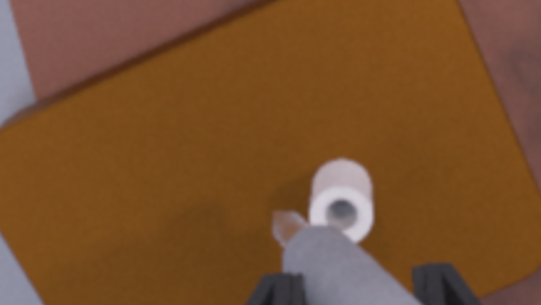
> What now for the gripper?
Swing the held pin's tail end 19° left and 3° farther from the camera, pivoting on its tip. Shift the held pin 10.3 mm right and 0.8 mm farther from the camera. Then push it straight in.
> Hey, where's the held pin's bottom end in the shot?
(274, 213)
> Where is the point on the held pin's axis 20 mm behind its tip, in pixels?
(314, 254)
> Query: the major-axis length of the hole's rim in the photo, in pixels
33
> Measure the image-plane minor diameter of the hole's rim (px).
31
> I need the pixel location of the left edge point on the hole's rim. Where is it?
(324, 214)
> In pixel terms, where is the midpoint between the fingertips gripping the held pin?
(359, 288)
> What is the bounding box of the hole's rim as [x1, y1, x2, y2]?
[324, 200, 357, 232]
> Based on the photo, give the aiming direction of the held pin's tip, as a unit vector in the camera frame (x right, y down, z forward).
[-0.37, -0.32, 0.87]
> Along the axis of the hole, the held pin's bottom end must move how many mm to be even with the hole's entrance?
4.1 mm
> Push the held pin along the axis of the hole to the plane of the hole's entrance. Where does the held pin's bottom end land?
(276, 204)
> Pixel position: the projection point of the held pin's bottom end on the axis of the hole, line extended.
(341, 224)
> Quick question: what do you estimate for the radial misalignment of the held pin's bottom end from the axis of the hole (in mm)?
10.4
